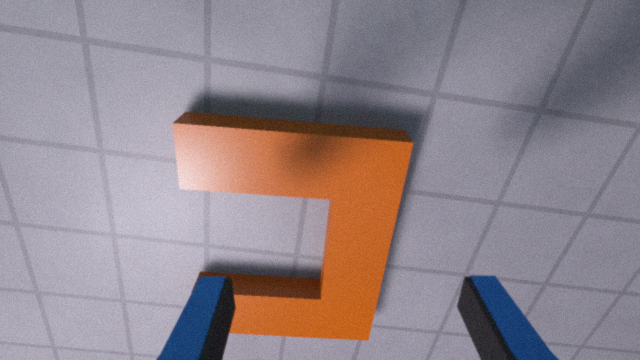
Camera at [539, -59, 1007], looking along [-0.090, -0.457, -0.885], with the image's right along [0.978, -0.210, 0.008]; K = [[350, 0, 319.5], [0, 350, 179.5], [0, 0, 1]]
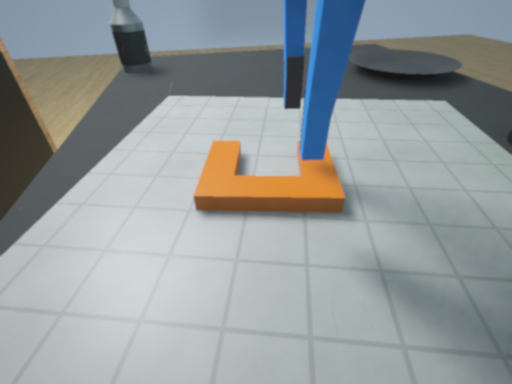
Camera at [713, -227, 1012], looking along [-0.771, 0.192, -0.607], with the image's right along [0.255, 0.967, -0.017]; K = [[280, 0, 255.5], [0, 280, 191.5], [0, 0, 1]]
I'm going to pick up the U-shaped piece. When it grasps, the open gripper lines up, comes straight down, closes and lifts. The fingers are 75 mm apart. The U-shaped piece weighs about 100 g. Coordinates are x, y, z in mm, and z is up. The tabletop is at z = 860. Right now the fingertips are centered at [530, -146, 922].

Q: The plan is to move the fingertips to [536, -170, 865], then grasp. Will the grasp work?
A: Yes

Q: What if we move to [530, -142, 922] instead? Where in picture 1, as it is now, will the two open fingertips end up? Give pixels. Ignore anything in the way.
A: [230, 284] and [459, 283]

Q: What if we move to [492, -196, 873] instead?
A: [214, 303] and [356, 302]

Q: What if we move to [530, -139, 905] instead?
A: [237, 243] and [442, 242]

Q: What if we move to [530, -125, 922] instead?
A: [211, 242] and [458, 242]

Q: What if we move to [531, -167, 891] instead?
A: [266, 273] and [437, 272]

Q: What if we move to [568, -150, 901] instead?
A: [344, 243] and [542, 242]

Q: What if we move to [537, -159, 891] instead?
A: [275, 257] and [451, 257]
